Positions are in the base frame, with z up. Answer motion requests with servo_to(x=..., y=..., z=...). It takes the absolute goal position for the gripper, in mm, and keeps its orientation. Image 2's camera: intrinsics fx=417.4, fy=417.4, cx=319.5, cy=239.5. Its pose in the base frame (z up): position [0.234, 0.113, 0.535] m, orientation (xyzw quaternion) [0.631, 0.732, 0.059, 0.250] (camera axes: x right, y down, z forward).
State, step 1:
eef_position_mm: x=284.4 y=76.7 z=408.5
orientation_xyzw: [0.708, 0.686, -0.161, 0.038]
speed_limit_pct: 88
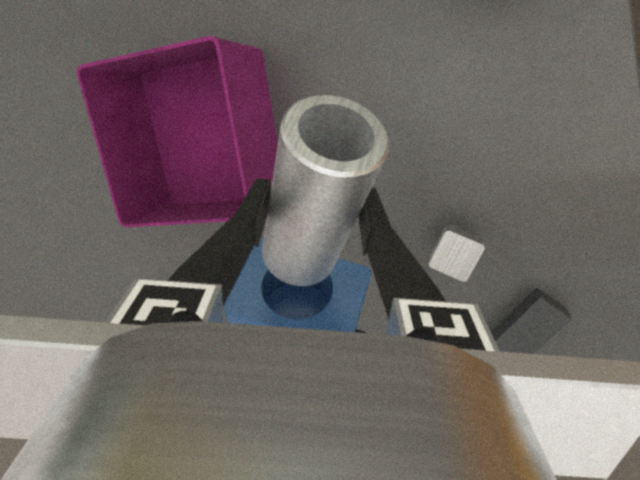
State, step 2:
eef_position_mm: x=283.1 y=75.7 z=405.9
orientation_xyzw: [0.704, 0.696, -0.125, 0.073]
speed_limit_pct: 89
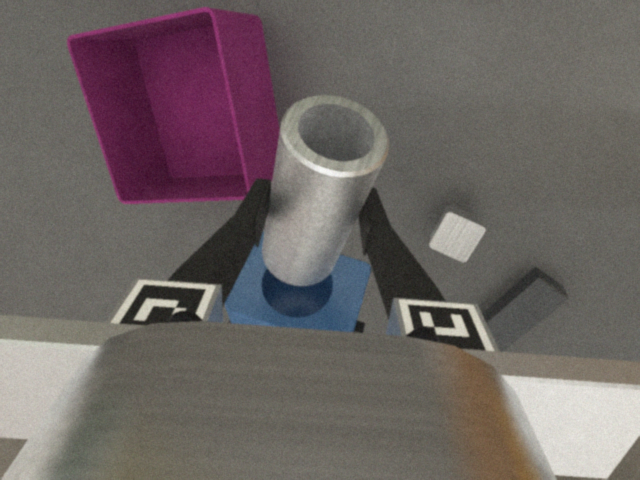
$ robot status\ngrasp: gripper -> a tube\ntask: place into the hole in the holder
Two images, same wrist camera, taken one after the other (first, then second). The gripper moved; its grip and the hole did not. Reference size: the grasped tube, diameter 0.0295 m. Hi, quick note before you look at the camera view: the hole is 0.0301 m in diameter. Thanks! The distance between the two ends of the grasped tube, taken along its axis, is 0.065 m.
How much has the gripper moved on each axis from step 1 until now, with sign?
x=-1.3 y=-1.0 z=-2.6
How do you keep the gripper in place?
servo_to(x=283.1, y=75.7, z=405.9)
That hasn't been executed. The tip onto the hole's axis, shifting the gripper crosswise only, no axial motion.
servo_to(x=286.4, y=76.9, z=410.8)
